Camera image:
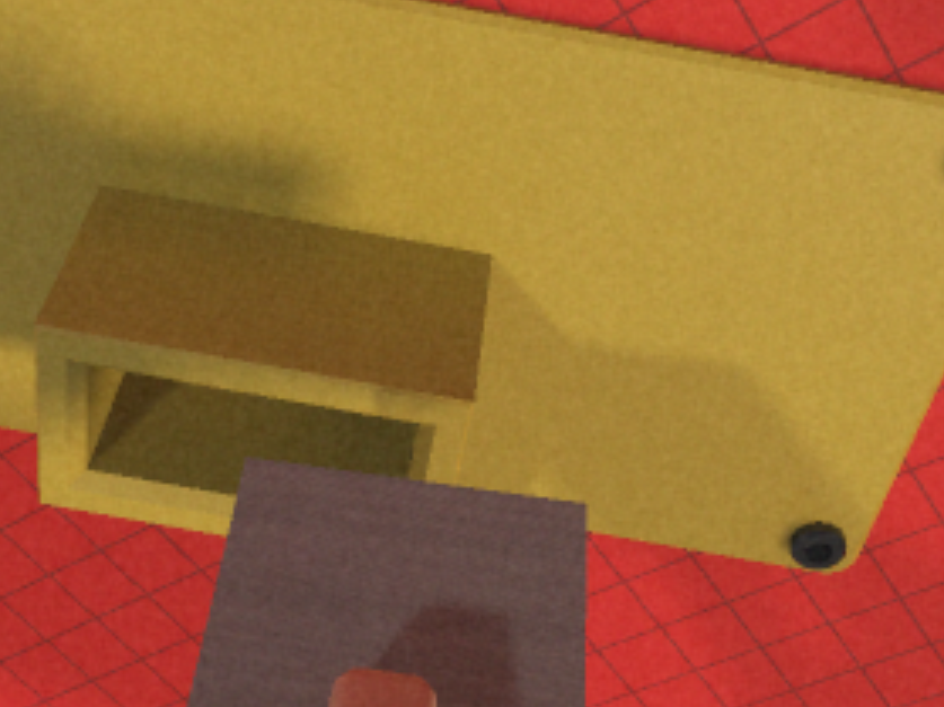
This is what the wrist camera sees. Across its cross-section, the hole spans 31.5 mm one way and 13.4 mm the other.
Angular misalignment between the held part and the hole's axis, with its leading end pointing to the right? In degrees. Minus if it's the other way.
-1
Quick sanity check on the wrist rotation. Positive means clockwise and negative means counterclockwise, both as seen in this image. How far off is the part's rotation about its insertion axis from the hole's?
-2°
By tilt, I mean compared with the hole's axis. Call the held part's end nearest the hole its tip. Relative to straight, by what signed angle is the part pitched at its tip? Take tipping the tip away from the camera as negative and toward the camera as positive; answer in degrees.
+3°
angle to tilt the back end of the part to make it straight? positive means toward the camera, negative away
+3°
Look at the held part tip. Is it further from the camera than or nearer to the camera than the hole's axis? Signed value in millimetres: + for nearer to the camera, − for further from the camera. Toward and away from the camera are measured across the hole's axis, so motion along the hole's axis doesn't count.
16.1
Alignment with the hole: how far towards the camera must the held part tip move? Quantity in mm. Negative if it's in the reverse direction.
-16.1
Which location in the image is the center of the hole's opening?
[245, 457]
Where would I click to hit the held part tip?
[411, 516]
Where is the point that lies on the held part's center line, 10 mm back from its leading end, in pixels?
[399, 611]
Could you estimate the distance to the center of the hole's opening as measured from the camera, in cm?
15.2 cm
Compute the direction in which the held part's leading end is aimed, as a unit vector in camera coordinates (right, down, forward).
[0.10, -0.70, 0.71]
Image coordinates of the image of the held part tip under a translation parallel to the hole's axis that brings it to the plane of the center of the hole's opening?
[434, 362]
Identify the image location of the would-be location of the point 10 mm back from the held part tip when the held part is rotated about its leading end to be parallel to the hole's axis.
[397, 606]
